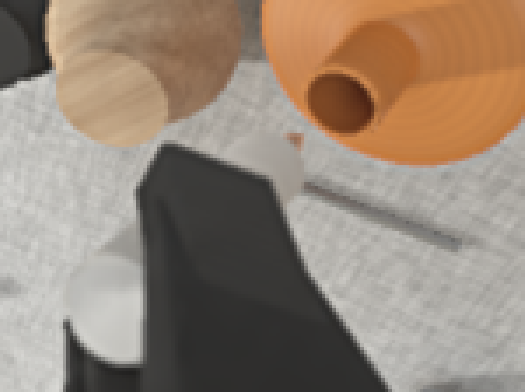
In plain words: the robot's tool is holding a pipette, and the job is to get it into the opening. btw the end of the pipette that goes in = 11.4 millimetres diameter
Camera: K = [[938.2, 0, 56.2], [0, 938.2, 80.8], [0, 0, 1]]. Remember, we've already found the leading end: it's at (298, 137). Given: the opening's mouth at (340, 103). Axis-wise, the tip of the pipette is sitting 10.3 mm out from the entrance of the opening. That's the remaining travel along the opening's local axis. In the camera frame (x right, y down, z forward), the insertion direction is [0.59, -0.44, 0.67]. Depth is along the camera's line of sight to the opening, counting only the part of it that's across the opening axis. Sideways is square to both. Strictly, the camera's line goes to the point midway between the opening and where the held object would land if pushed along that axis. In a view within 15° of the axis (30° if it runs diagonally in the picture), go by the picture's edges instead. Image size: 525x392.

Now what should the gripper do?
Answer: Tilt the pipette's tail end 19° further from the camera, pivoting on its leading end. Move the pipette 2 mm to the right and 6 mm nearer to the camera. Then slide it straight in.
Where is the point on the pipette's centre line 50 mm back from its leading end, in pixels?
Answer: (220, 211)
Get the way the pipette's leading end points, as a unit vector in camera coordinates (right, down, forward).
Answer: [0.48, -0.19, 0.86]
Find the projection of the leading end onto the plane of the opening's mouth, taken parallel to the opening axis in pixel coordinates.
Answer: (318, 114)
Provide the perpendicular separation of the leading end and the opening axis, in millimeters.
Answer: 6 mm
